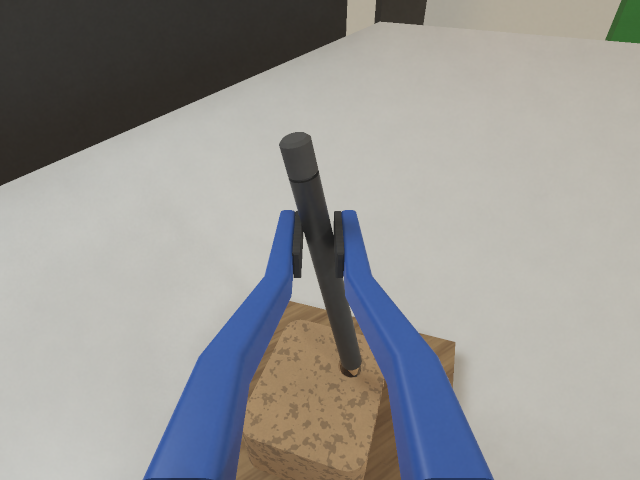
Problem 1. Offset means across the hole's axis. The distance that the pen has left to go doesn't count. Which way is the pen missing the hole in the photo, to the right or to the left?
It's missing it to the right.
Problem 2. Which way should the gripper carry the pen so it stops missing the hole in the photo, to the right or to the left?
It should carry it to the left.
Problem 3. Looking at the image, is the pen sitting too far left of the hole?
No
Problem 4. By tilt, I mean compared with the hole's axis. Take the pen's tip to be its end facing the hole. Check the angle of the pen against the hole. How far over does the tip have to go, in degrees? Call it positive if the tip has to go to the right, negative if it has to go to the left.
-11°
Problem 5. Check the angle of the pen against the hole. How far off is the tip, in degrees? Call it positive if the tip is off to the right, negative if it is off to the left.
+11°
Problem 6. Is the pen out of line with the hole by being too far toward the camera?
Yes
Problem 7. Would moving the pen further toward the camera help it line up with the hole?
No
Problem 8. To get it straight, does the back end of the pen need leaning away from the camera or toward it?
Away from the camera
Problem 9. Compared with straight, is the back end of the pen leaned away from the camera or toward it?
Toward the camera
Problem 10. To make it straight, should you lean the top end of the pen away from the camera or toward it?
away
